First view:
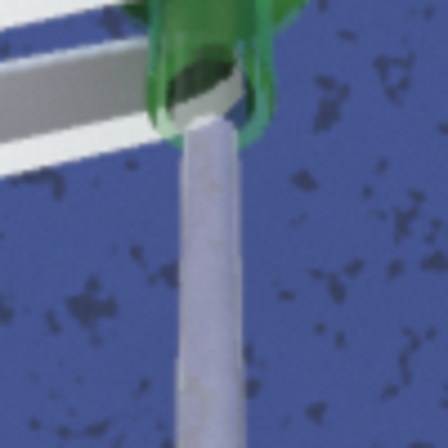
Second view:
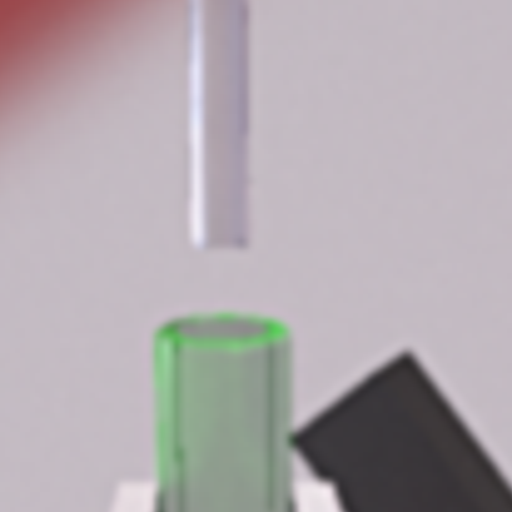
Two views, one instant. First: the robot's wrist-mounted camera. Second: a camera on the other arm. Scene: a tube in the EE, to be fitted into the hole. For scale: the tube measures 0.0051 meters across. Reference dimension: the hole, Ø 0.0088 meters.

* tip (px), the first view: (210, 139)

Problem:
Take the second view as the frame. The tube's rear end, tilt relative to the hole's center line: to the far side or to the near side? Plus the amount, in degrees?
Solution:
0 degrees
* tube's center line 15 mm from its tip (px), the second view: (219, 72)
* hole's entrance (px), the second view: (222, 329)
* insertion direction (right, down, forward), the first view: [-0.01, -0.58, 0.81]
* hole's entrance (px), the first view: (210, 101)
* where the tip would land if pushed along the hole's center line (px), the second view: (222, 329)
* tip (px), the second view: (221, 243)
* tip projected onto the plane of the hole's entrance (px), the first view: (210, 101)
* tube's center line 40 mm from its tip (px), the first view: (210, 379)

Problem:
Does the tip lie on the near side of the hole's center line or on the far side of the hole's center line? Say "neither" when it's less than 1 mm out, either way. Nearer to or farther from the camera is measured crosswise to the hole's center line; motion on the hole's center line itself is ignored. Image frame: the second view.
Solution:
neither

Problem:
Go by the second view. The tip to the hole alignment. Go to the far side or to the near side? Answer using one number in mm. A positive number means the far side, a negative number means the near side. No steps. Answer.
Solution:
0

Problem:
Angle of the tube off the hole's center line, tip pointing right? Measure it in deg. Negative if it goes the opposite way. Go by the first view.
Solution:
0
